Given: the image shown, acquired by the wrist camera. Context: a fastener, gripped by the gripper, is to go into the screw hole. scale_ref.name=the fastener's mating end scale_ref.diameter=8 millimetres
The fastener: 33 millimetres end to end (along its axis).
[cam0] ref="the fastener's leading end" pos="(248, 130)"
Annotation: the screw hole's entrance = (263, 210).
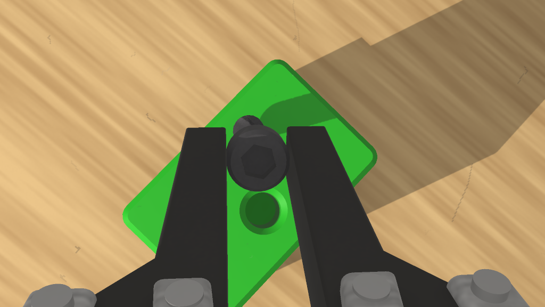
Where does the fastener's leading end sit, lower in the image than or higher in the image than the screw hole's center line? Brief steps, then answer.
Tip at (248, 130), screw hole at (263, 210)
Gap along the axis ≈ 3.9 mm
Pushed straight in, it lands at (248, 132)
Its miss has a component of 78.4 px up in the image
Scale that way ≈ 3.91 px/mm
Offset = 78.4 / 3.91 = 20.1 mm
=> Higher
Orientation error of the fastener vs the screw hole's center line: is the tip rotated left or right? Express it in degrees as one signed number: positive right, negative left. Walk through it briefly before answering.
Tip at (248, 130)
30 mm back along its center line: (257, 158)
If it were straight, that would be at (254, 112)
The difference has a component of 4.0 px right
At about 5.08 px/mm, that's 4.0 / 5.08 = 0.8 mm
Its rear end leans asin(0.8 / 30) = 2° that way, so its tip points left
=> -2
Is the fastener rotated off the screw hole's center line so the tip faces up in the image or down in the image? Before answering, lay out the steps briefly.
Tip at (248, 130)
30 mm back along its center line: (257, 158)
If it were straight, that would be at (254, 112)
The difference has a component of 45.3 px down in the image
At about 5.07 px/mm, that's 45.3 / 5.07 = 8.9 mm
Its rear end leans asin(8.9 / 30) = 17° that way, so its tip points up in the image
=> Up
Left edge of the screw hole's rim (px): (245, 210)
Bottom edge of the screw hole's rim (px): (263, 228)
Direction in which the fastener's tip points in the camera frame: [-0.10, -0.23, 0.97]
